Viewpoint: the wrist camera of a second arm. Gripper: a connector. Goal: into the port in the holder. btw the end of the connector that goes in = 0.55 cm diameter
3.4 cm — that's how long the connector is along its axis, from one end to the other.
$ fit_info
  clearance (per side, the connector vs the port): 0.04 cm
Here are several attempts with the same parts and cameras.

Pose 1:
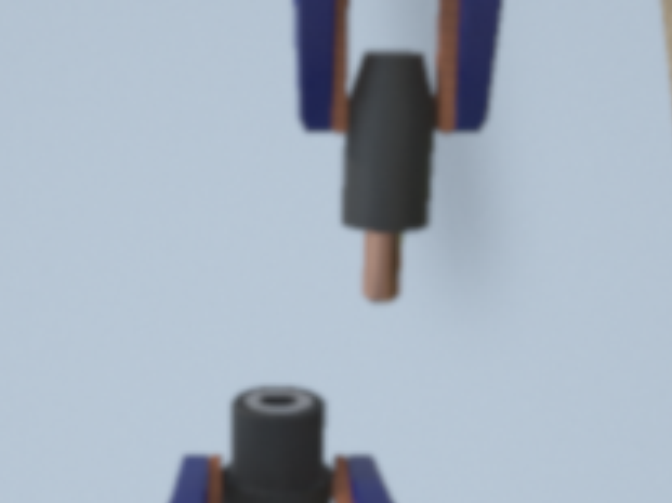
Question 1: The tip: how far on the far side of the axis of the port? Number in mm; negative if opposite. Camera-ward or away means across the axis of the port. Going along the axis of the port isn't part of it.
-10
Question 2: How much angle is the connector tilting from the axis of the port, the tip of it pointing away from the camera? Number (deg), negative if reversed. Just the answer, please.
0
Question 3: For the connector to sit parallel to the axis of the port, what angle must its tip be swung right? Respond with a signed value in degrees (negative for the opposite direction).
1
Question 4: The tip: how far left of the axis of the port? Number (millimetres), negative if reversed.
-15
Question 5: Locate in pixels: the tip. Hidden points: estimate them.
[380, 300]

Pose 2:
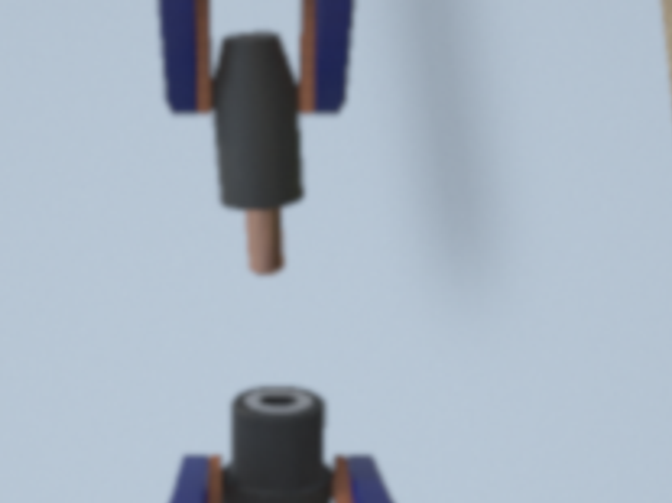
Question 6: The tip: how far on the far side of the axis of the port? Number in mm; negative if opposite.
-2
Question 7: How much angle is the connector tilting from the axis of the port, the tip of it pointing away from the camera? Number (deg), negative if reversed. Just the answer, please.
4
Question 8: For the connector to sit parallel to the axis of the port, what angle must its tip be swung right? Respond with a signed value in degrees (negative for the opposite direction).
-4
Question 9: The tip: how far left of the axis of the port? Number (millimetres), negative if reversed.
2
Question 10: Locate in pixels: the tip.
[267, 271]

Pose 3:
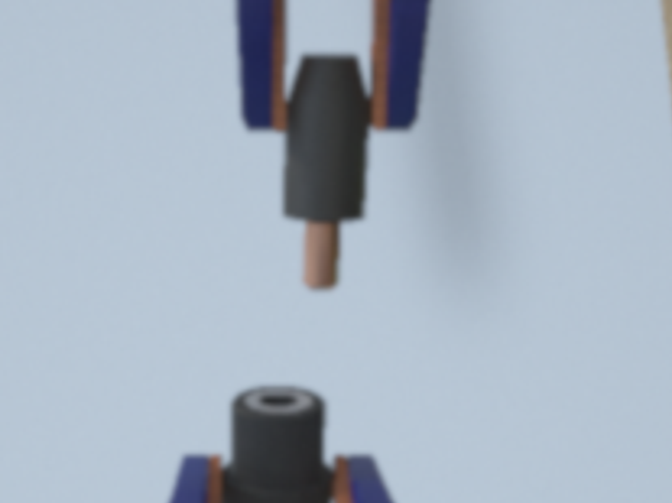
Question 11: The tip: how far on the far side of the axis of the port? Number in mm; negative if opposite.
1
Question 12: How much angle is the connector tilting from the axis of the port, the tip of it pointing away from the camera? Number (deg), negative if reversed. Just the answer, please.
-2
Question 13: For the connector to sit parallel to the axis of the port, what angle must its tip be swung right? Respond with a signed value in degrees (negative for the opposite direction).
1
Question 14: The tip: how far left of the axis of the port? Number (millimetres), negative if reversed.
-6
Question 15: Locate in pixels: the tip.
[320, 288]

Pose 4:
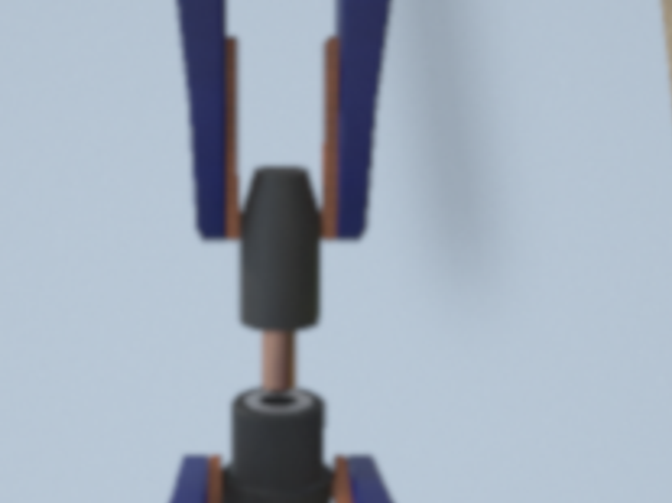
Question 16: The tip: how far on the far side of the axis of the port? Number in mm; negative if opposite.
0
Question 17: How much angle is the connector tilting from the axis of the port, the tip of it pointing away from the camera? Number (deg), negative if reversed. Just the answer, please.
0
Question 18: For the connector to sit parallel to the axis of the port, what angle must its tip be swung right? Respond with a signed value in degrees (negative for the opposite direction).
0
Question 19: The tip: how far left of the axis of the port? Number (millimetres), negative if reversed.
0
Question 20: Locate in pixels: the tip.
[279, 389]
